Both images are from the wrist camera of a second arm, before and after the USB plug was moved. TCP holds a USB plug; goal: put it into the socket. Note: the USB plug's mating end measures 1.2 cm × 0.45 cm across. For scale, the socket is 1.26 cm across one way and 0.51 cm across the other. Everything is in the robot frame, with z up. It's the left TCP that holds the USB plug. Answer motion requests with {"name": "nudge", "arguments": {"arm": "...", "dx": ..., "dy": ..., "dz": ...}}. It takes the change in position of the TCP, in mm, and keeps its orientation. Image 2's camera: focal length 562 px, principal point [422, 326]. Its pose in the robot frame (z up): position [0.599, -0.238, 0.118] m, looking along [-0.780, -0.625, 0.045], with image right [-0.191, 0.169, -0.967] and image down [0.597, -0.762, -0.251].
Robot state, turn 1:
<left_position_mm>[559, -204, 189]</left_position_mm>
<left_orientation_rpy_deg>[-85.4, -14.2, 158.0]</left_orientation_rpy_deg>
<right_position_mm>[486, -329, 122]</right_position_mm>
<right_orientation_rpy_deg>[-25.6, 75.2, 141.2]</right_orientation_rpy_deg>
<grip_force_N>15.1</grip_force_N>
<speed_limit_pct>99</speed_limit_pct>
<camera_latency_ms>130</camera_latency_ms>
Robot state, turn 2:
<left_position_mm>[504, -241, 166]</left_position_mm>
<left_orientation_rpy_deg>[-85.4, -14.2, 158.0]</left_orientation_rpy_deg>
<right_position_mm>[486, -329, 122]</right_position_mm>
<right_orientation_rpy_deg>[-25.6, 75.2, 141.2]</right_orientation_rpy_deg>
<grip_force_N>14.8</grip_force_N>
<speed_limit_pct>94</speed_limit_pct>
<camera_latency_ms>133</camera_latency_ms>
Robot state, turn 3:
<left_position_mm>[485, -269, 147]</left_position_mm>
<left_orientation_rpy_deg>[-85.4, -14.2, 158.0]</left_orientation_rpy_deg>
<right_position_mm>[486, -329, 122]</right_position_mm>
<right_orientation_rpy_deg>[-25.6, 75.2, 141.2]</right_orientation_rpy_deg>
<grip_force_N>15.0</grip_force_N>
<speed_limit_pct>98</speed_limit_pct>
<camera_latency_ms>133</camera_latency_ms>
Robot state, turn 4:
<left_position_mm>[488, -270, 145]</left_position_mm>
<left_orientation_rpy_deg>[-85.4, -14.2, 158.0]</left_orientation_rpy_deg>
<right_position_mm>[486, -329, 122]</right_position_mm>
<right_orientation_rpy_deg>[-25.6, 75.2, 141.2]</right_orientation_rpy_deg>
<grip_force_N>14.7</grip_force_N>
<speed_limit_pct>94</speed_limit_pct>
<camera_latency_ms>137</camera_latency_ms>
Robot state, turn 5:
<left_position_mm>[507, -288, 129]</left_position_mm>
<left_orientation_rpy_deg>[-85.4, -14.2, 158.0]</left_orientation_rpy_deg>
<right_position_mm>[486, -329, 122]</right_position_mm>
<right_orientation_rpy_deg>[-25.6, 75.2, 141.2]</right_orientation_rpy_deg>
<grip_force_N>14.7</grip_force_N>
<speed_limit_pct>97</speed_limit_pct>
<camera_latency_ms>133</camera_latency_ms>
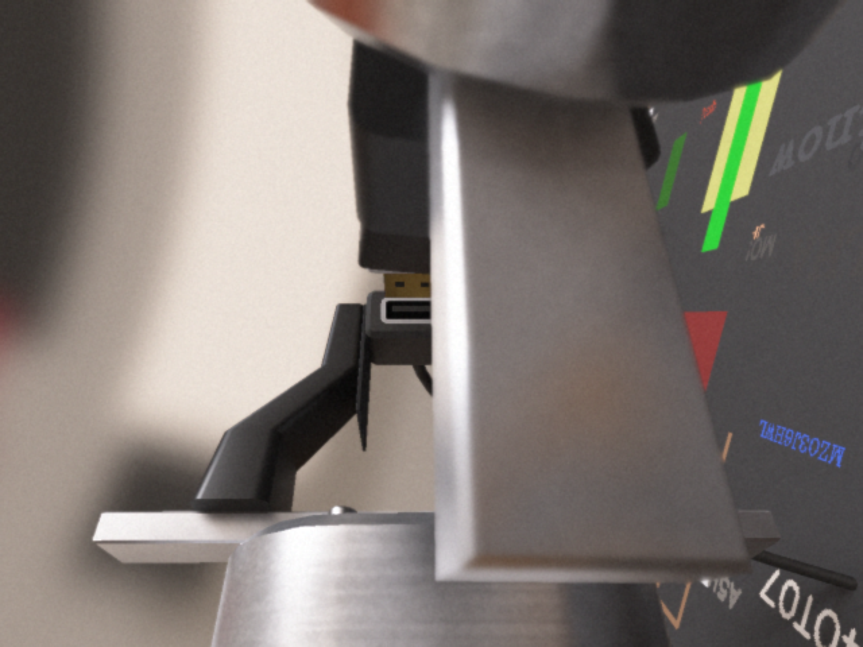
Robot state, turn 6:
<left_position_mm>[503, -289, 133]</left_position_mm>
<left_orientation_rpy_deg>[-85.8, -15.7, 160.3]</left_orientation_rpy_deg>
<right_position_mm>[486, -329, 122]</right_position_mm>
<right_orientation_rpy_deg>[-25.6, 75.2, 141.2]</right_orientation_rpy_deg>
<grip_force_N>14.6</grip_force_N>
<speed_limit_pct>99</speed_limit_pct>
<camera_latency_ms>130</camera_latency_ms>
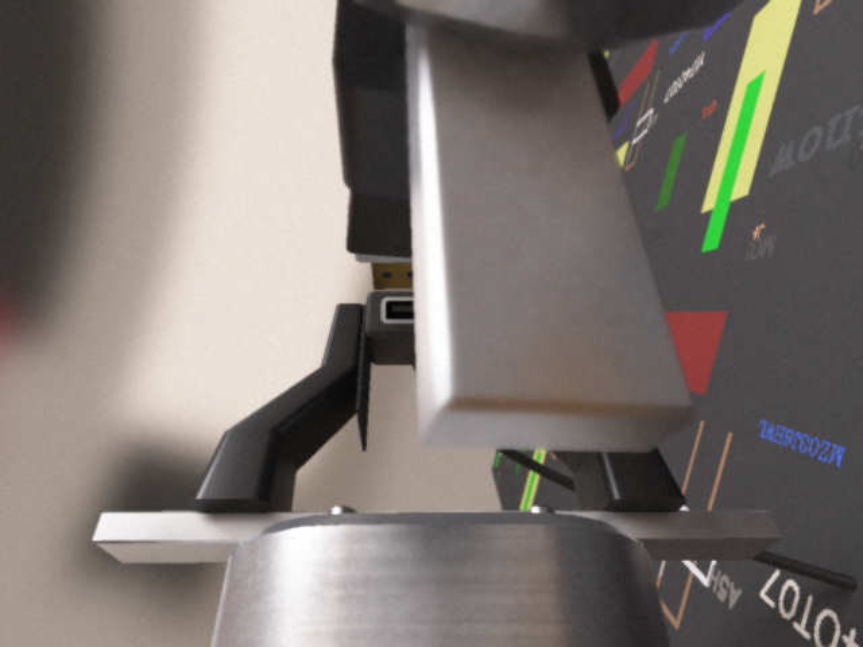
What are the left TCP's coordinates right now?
[503, -289, 133]
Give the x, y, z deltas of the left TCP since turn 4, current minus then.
[15, -19, -12]
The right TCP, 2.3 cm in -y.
{"name": "nudge", "arguments": {"arm": "right", "dx": 0, "dy": -23, "dz": 0}}
